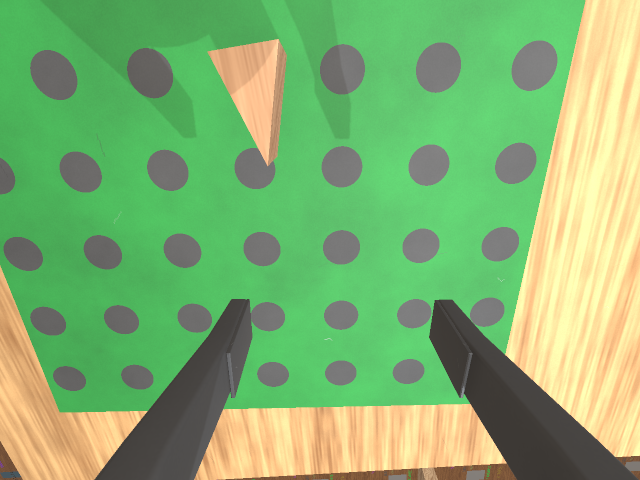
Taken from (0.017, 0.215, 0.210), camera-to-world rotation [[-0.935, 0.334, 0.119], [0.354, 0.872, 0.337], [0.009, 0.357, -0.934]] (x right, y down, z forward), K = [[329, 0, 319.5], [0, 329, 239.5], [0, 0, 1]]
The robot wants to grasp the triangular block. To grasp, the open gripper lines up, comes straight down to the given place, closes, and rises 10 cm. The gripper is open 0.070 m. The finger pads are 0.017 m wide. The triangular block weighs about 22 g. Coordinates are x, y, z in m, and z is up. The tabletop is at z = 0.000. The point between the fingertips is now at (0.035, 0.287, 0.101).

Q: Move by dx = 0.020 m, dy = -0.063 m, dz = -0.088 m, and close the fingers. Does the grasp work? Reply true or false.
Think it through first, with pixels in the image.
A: Open fingertips: (201, 155) and (322, 156)
Their height above the table: 0.014 m
Way in: clear.
The fingers overlap it by 0.029 m from their tips.
Width at the pads: 0.005 m
Once gripped, the pads press on it about 15° from head-on.
Weight: about 22 g
Center of mass: (259, 91), 0.030 m horizontally from the middle of where it's gripped
The pads can hold that.
Answer: true

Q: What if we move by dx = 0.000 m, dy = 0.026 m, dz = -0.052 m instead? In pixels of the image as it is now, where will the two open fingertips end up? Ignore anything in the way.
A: (288, 301) and (412, 302)

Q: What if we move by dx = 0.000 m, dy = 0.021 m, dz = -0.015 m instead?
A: (277, 335) and (431, 335)
